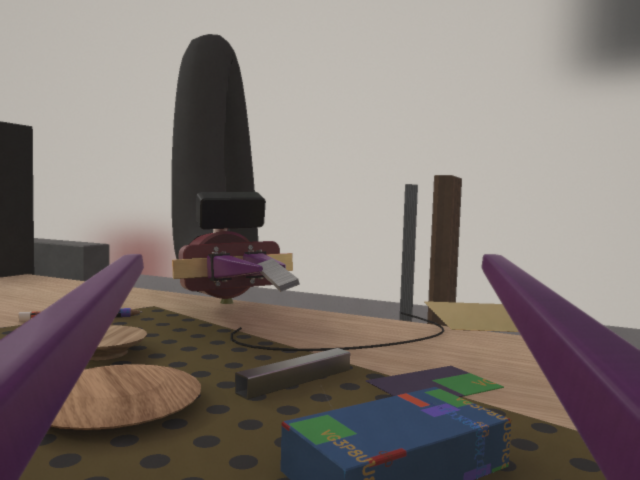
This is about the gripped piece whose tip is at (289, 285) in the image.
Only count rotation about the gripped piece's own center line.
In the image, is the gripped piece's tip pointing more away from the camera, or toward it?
toward
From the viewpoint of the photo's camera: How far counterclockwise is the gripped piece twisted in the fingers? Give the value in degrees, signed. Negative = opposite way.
18
